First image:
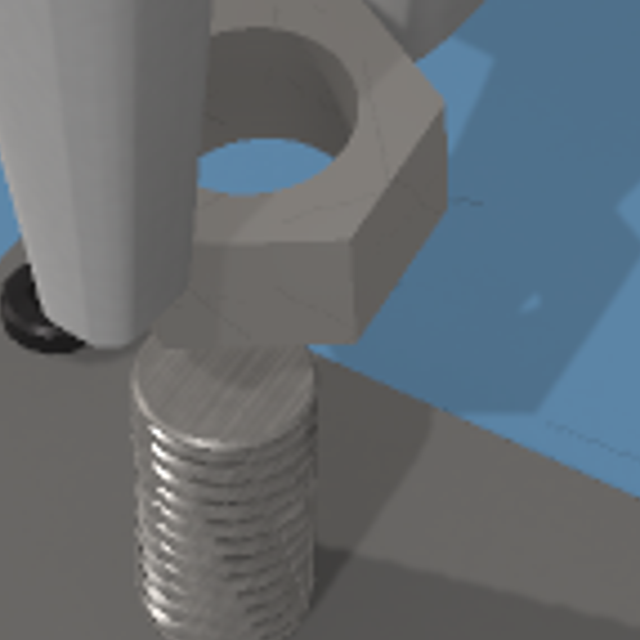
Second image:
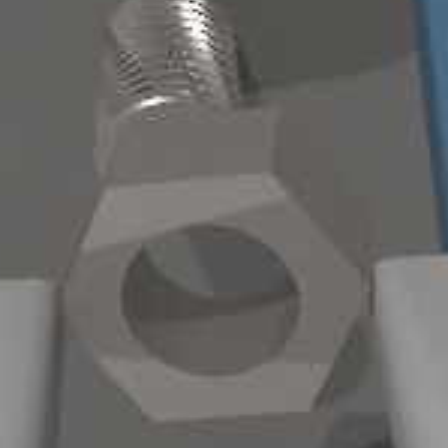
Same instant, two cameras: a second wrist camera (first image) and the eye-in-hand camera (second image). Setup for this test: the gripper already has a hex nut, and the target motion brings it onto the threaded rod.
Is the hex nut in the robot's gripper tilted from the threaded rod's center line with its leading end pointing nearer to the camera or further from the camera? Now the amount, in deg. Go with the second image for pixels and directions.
0 degrees
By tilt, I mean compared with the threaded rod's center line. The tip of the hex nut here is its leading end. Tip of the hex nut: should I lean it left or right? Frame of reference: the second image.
Left.
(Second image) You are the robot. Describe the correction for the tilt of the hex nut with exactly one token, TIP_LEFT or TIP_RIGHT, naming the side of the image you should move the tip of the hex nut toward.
TIP_LEFT
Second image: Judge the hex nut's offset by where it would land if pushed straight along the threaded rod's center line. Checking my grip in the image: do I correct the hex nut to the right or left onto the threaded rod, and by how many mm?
Left, 3.1 mm
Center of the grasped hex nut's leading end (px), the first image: [261, 218]
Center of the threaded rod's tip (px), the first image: [225, 373]
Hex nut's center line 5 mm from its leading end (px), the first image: [255, 155]
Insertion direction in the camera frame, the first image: [0.00, 0.67, 0.74]
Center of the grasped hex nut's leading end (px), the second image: [223, 228]
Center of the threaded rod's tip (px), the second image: [170, 164]
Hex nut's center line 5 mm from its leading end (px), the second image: [215, 270]
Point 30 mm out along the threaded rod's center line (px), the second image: [176, 435]
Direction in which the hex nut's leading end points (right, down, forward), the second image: [0.11, -0.49, 0.86]
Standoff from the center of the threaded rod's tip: 8.9 mm
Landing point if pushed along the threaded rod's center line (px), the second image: [218, 160]
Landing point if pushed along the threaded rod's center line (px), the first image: [260, 336]
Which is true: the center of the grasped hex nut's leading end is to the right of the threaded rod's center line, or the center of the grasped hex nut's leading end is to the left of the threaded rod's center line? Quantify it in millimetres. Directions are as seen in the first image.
1.8 mm right
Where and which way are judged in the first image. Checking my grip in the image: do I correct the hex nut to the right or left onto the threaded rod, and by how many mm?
Left, 1.8 mm
